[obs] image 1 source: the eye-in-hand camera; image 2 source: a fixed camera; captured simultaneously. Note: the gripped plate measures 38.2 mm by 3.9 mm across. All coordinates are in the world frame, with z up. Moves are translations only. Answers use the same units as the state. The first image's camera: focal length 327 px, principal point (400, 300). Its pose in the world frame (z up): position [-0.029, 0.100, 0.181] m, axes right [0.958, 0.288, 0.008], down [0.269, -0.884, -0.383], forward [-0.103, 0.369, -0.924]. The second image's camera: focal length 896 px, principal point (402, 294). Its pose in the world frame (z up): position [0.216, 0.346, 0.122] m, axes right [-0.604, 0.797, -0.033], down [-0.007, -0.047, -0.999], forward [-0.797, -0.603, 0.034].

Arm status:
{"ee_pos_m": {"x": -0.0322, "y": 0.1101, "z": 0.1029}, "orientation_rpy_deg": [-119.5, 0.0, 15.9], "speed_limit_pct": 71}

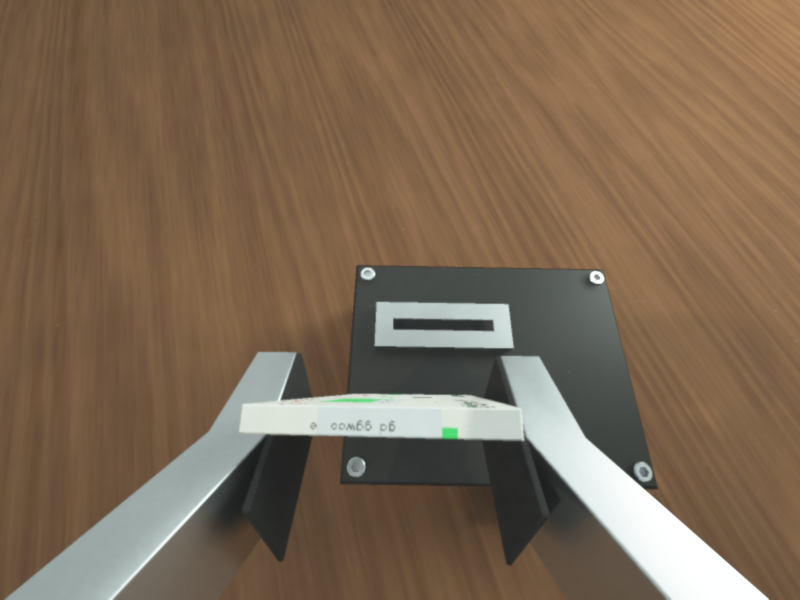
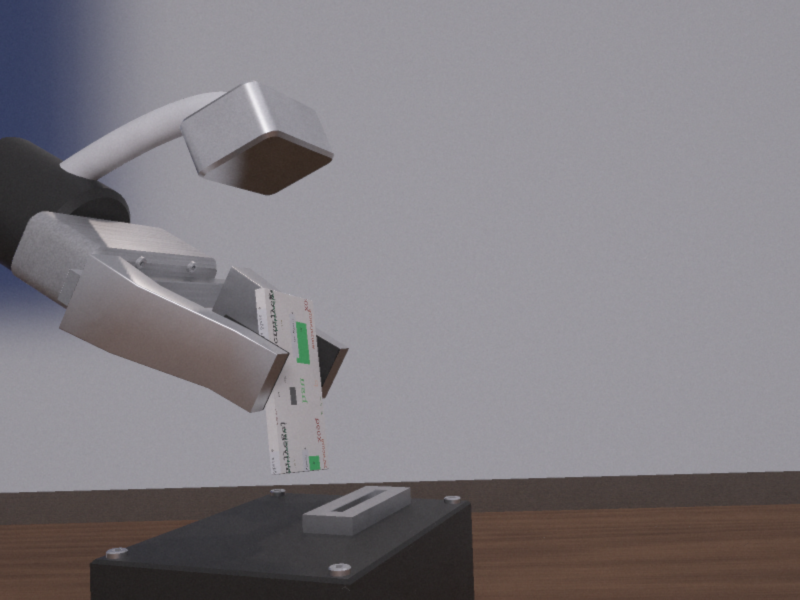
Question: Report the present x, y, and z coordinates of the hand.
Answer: {"x": -0.0322, "y": 0.1101, "z": 0.1029}
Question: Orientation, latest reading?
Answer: [-119.5, 0.0, 15.9]
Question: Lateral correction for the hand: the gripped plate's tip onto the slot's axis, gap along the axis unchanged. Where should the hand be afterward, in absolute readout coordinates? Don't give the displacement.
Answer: {"x": -0.0282, "y": 0.1414, "z": 0.1029}
